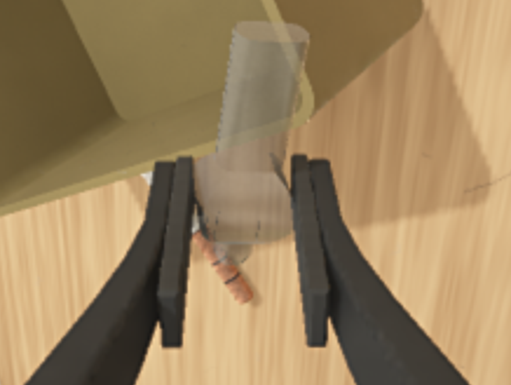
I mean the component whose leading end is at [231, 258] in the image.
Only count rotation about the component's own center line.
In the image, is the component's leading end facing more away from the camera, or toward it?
Away

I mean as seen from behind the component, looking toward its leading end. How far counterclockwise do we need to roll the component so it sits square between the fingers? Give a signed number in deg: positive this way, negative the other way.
-9.1
